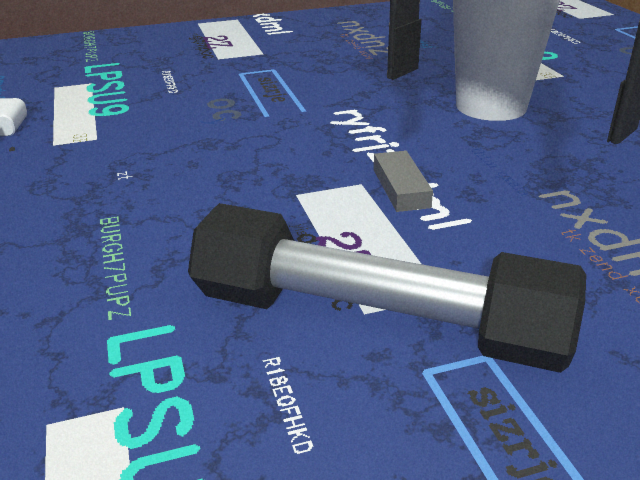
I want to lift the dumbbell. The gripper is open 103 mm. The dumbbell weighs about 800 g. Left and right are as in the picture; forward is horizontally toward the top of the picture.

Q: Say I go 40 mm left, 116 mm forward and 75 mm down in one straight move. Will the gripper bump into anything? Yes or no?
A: No
